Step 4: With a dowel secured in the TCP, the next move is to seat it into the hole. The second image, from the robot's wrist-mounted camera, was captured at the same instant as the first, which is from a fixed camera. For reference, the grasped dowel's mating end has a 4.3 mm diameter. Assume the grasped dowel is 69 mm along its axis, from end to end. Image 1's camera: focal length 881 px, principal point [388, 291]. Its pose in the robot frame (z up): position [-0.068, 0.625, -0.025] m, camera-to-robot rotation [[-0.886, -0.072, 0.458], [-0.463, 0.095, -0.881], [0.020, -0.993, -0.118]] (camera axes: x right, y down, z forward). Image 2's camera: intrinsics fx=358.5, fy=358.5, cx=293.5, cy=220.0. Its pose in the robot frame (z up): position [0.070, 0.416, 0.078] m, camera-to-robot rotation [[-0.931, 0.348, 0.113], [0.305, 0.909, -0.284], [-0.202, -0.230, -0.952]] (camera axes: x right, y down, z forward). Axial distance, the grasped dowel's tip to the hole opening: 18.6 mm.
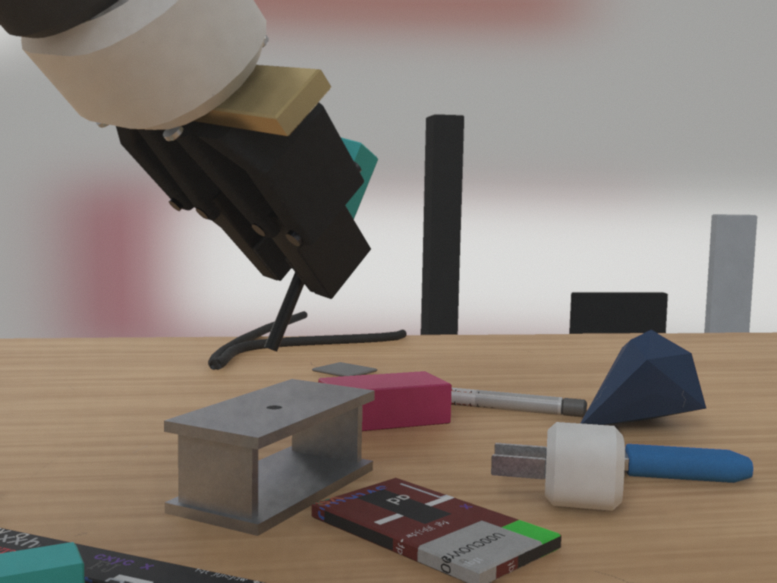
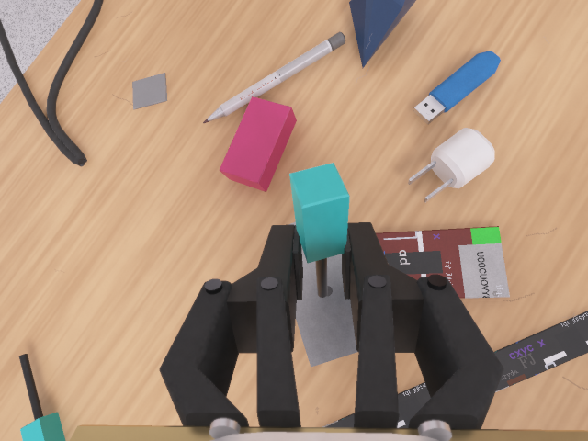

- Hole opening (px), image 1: [274, 407]
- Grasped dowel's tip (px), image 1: [270, 349]
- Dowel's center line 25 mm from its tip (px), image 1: [301, 274]
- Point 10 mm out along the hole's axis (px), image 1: [274, 375]
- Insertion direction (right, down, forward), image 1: [-0.02, 0.99, 0.12]
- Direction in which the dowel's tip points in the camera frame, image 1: [-0.37, 0.93, -0.08]
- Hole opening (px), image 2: [327, 290]
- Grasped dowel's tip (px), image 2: [322, 292]
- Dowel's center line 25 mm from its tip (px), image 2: [321, 263]
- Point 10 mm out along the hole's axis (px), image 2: [324, 289]
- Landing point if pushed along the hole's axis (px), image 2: [327, 294]
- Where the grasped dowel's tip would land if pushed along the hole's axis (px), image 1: [270, 408]
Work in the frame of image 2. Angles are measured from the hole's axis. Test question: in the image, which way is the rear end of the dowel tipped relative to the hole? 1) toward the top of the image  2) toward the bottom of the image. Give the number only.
1
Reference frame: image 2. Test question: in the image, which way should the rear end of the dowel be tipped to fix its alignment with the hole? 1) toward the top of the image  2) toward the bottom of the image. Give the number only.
2
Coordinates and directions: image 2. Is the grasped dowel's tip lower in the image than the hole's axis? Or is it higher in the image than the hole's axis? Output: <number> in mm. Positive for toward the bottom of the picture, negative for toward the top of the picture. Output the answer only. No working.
1.6
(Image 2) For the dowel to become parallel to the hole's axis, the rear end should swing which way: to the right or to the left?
Left
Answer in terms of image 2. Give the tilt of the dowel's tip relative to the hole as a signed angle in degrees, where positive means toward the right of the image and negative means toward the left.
-6°
